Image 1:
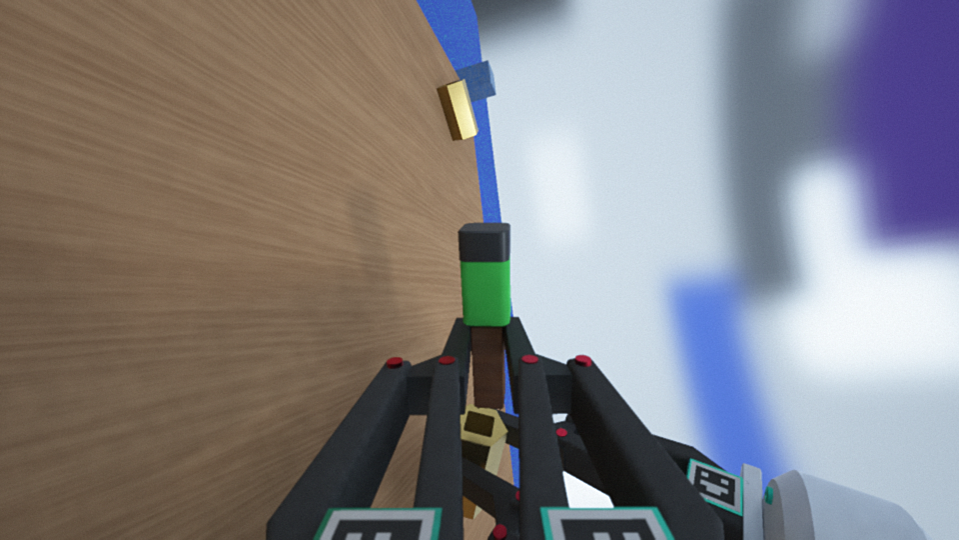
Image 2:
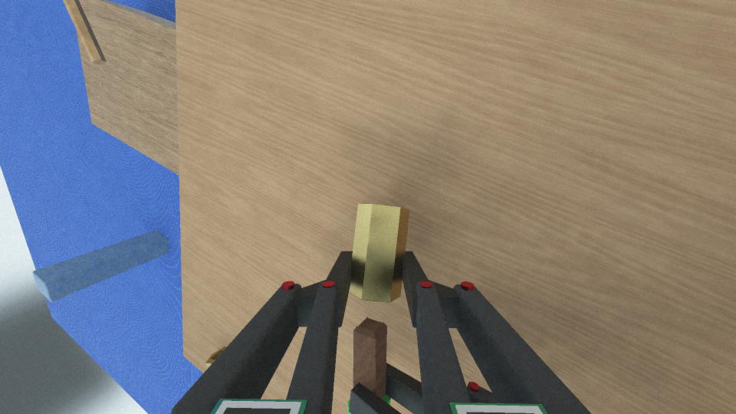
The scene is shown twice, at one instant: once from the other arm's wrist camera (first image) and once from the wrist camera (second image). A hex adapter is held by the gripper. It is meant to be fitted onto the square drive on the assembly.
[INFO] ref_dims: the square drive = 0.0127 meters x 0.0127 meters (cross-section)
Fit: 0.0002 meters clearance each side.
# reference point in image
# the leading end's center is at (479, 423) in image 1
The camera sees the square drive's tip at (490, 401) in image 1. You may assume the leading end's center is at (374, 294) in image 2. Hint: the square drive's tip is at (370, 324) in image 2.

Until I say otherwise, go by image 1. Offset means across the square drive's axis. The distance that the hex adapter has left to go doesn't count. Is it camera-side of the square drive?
No.

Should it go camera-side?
Yes.

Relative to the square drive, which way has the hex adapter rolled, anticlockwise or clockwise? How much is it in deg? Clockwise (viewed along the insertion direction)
1 deg anticlockwise

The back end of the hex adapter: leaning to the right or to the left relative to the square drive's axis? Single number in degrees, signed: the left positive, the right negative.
12

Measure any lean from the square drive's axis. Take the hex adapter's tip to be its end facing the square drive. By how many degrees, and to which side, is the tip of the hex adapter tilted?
12° to the right

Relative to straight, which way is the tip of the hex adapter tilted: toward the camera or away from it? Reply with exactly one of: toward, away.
toward

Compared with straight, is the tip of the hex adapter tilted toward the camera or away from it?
The tip is tilted 2° toward the camera.

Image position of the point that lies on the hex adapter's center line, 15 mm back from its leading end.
(474, 448)

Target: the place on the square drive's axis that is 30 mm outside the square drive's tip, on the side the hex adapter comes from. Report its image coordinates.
(492, 455)

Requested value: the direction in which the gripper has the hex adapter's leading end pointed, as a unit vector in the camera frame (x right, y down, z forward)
[0.17, -0.93, -0.32]

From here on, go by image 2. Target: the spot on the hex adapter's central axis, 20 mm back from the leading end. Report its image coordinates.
(378, 254)

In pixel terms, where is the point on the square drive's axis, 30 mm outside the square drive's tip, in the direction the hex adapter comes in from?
(371, 265)

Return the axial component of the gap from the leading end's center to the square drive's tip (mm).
13

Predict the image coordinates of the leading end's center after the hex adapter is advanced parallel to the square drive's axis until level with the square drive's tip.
(373, 318)

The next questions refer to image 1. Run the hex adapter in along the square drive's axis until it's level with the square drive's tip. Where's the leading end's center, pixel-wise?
(478, 399)

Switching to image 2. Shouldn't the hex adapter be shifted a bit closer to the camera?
Yes

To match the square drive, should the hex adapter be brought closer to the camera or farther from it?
Closer
